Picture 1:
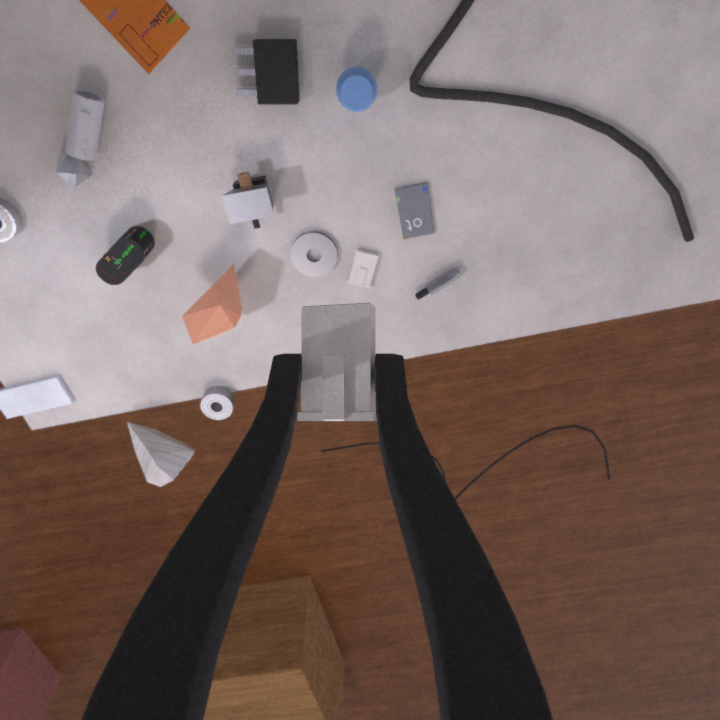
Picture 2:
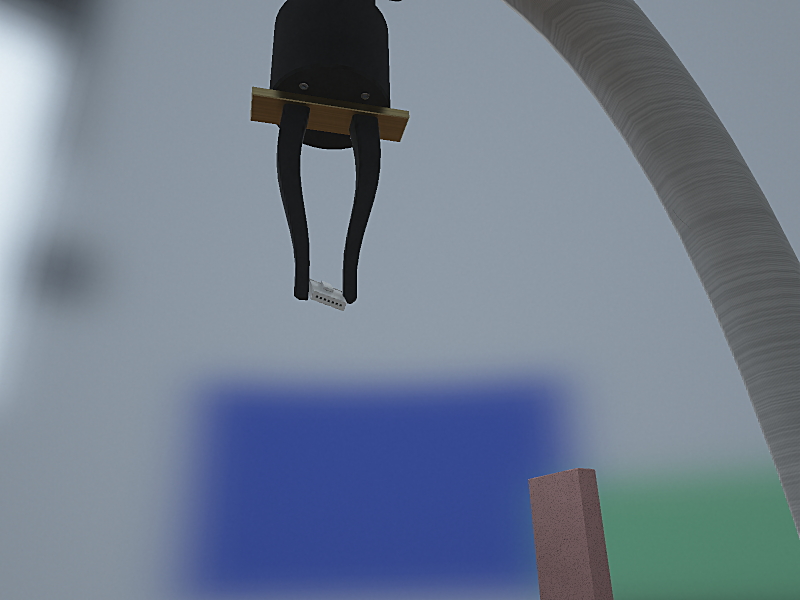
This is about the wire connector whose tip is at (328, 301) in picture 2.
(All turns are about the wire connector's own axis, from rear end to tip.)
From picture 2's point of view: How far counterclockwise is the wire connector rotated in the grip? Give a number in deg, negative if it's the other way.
-16.1

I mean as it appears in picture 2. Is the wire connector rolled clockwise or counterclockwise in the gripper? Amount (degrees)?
Clockwise, 16.1°

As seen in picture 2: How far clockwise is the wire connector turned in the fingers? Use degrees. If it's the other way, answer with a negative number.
+16.1

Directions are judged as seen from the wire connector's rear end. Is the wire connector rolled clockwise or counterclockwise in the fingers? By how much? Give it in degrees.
Counterclockwise, 16.1°
